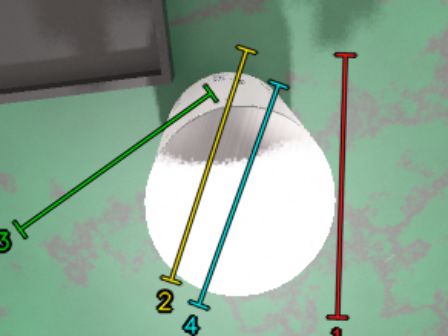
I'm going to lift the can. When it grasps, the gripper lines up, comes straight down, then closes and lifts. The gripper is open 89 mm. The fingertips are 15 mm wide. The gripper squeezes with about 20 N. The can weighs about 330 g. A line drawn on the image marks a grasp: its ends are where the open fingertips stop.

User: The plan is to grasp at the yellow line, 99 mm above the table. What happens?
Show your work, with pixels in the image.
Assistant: Open fingertips: [171, 280] and [246, 49]
Way in: clear.
The fingers overlap it by 23 mm from their tips.
Width at the pads: 63 mm
Once gripped, the pads press on it about 10° from head-on.
Weight: about 330 g
Center of mass: [232, 168], 13 mm horizontally from the middle of where it's gripped
The pads can hold that.
Answer: It's held firmly, and lifts cleanly.
